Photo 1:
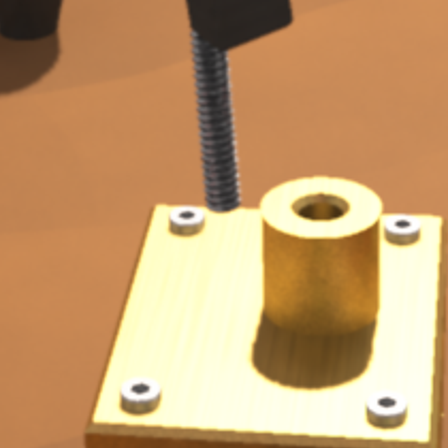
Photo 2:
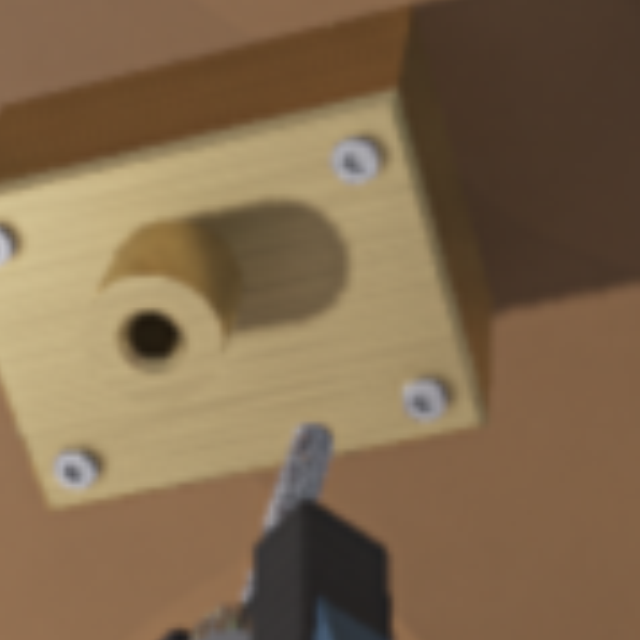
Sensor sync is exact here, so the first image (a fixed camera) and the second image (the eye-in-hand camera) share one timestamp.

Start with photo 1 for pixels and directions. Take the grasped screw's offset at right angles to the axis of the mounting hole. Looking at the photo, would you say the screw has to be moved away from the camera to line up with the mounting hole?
Yes
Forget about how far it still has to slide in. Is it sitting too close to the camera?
Yes
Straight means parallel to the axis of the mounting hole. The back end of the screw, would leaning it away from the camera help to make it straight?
No
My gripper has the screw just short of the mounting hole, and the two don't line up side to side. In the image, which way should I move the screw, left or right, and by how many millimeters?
Right, 11 mm
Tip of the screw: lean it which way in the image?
Left
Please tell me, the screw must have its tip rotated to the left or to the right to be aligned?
To the left.
